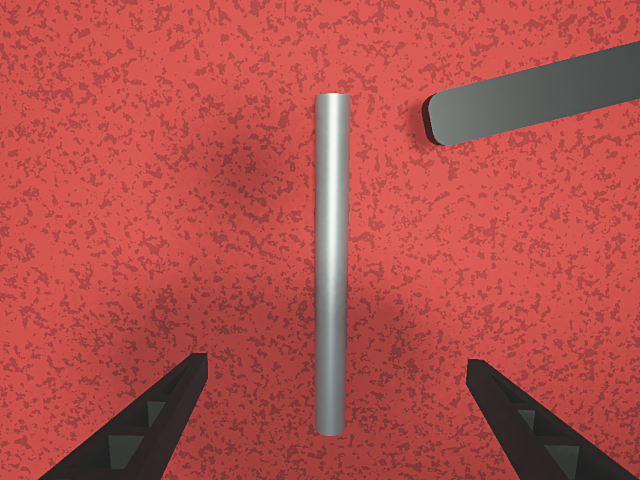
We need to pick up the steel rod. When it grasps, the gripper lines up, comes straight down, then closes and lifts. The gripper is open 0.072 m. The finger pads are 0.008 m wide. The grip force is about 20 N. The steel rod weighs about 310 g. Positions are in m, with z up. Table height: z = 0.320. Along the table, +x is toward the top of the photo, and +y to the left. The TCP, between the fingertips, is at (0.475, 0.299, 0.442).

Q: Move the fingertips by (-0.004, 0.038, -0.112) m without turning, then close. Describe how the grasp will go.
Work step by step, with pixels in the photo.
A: Open fingertips: (185, 271) and (326, 274)
Their height above the table: 0.010 m
Way in: a finger hits the steel rod at (331, 286).
Answer: A finger hits the steel rod on the way in.

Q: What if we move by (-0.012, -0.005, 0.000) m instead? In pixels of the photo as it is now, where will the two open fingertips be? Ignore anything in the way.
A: (227, 403) and (481, 409)
